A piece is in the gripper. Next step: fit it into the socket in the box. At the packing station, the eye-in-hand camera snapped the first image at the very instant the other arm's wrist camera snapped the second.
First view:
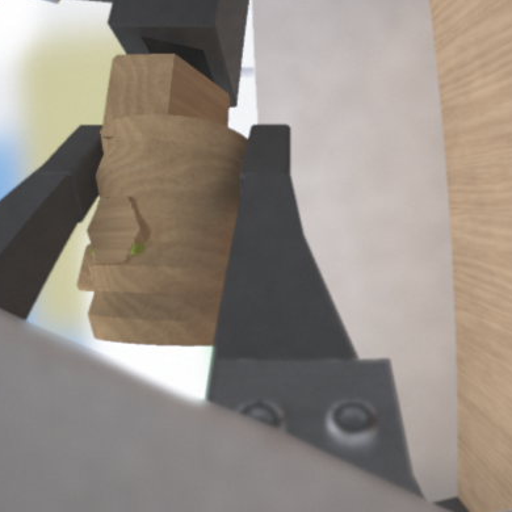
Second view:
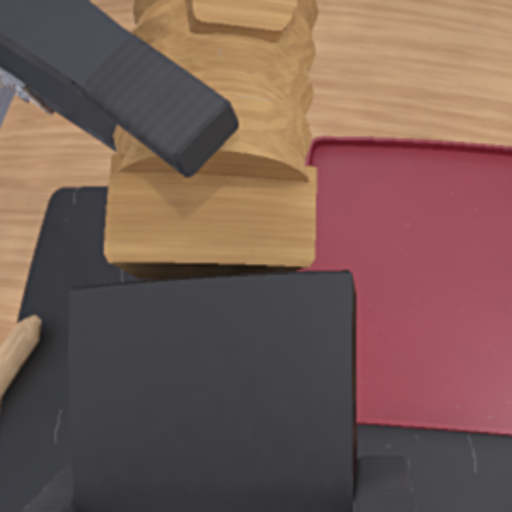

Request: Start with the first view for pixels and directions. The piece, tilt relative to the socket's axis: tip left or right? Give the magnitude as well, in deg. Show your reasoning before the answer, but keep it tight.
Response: Tip at (182, 79)
50 mm back along its center line: (169, 312)
If it were straight, that would be at (159, 311)
The difference has a component of 10.0 px right
At about 4.91 px/mm, that's 10.0 / 4.91 = 2.0 mm
Its rear end leans asin(2.0 / 50) = 2° that way, so its tip points left
So: Left, 2°

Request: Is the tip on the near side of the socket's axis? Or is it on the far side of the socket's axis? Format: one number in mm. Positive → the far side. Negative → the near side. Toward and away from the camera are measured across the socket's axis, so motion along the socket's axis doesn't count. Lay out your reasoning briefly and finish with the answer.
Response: The first view: tip at (182, 79), socket at (185, 72)
The second view: tip at (206, 271), socket at (222, 288)
Let g be the gap along the axis, d the offset away from the first view's camera, and s the offset to the right in the first view
s ≈ -0.4 mm
In the first view it looks 1.6 mm out along the axis: 0.91 g + 0.4 d = 1.6
In the second view it looks -2.8 mm across the axis (right is positive): 0.88 d + 0.47 s = -2.8
Solving: g = 3.1 mm, d = -3.0 mm
So: -3.0

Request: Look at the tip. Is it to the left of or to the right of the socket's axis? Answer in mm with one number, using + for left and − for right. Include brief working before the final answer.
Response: Tip at (182, 79), socket at (185, 72)
Gap along the axis ≈ 3.0 mm
Pushed straight in, it lands at (184, 67)
Its miss has a component of 1.7 px left
Scale that way ≈ 4.35 px/mm
Offset = 1.7 / 4.35 = 0.4 mm
So: 0.4

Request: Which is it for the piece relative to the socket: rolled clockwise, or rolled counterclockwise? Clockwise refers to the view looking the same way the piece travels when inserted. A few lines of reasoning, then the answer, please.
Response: Across its tip, its midline runs from (162, 83) to (203, 75)
Matched to the socket, that would run from (158, 79) to (207, 79)
So it's rolled about 23° counterclockwise
So: Counterclockwise

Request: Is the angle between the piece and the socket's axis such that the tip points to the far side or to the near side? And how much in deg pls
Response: Far side, 1°
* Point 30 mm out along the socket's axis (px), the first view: (169, 202)
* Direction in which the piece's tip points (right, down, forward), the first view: [-0.02, -0.97, 0.26]
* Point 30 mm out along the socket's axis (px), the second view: (230, 118)
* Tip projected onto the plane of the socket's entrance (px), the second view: (205, 289)
